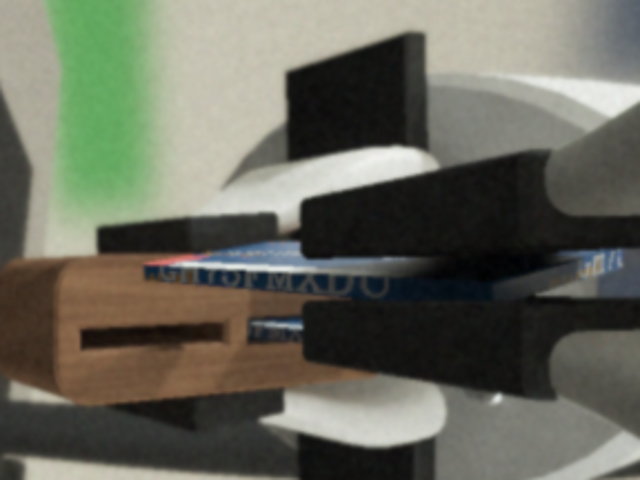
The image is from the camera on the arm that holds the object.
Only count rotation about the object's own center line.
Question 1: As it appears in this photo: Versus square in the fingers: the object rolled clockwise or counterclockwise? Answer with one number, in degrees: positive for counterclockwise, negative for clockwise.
7
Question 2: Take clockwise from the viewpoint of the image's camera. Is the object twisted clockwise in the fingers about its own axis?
no
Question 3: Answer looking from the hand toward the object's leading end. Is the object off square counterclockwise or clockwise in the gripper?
counterclockwise
